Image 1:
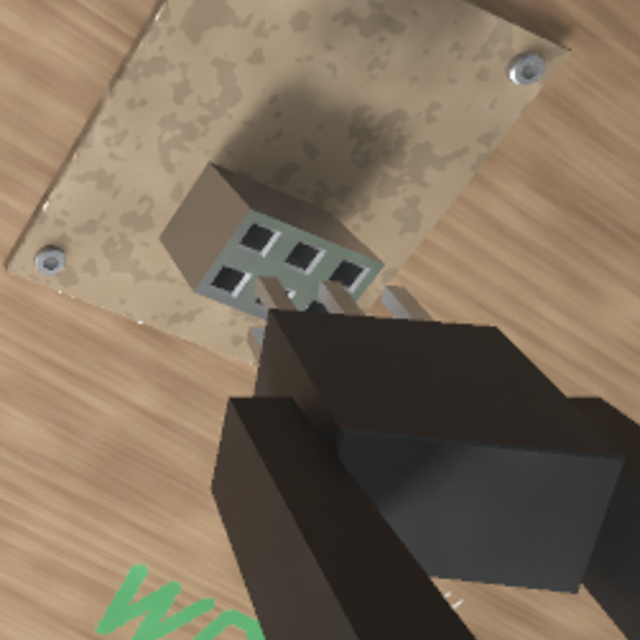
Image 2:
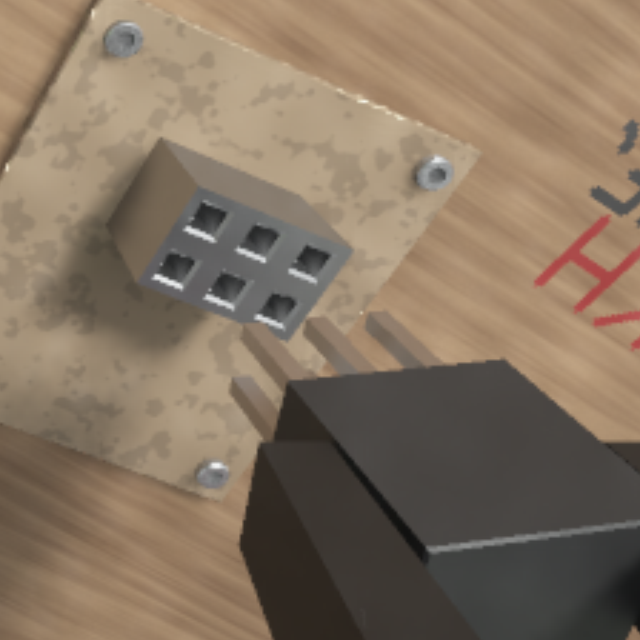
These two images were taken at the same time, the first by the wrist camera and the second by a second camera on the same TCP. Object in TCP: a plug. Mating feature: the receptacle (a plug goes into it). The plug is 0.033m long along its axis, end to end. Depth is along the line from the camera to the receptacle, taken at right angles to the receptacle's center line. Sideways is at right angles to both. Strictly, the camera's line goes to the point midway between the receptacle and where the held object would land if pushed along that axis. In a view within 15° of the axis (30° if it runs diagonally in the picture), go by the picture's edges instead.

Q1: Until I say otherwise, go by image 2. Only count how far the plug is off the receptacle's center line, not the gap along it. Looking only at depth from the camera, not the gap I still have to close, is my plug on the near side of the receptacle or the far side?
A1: It's on the far side.
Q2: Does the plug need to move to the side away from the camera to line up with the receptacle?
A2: No
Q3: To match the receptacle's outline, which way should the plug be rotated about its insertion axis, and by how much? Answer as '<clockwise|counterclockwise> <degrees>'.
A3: clockwise 23.6
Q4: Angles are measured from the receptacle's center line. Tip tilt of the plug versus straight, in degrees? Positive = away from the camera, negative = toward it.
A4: -7.1°
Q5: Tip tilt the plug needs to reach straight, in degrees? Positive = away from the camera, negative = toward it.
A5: +7.1°
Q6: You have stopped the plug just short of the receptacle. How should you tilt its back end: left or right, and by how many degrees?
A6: Left, 4.4°
